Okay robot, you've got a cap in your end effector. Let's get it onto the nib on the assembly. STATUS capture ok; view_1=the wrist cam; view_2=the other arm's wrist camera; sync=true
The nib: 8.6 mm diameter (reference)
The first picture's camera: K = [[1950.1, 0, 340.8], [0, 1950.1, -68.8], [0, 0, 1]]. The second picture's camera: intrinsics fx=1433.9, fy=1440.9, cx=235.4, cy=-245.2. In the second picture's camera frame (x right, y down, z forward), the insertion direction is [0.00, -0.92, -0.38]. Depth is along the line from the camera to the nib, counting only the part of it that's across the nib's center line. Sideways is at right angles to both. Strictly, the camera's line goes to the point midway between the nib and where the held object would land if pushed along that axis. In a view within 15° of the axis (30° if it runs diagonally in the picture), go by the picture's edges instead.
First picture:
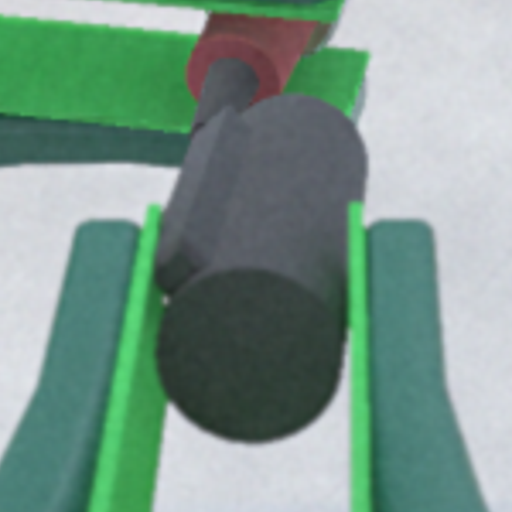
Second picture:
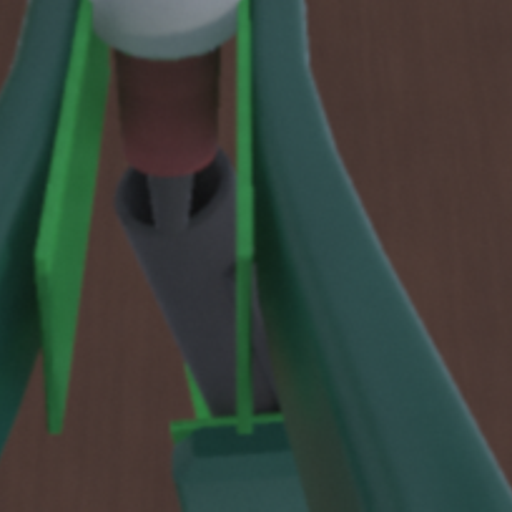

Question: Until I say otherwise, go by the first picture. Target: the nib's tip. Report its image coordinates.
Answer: (205, 136)
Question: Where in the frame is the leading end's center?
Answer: (294, 163)
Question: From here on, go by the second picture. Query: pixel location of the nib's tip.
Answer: (171, 224)
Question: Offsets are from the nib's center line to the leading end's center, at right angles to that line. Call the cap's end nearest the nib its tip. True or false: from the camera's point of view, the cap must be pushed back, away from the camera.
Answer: False
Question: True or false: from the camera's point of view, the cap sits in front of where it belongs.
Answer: False
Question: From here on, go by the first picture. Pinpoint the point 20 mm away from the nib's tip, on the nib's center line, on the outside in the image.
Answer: (125, 303)
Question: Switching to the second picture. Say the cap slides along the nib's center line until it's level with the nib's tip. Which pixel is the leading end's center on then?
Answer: (172, 167)
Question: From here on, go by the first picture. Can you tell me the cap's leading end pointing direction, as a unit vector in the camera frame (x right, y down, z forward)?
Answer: [0.06, -0.22, 0.97]
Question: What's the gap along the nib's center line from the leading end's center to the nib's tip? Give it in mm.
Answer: 2 mm
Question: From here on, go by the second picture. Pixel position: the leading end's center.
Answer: (172, 183)
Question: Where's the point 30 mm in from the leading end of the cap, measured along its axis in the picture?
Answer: (260, 388)
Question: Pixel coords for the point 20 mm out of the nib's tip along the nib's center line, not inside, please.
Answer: (175, 405)
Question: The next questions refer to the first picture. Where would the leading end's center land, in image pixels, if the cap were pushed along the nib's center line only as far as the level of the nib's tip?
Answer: (300, 150)
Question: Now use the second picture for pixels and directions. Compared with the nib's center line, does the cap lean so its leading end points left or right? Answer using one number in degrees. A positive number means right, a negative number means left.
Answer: -16
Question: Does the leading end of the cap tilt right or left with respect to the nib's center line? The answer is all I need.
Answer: Left
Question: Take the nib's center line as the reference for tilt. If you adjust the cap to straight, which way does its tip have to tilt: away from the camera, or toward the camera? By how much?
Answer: Away from the camera, 8 degrees
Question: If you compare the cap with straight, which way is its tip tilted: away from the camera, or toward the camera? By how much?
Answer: Toward the camera, 8 degrees
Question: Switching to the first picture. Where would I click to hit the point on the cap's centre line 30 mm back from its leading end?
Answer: (254, 333)
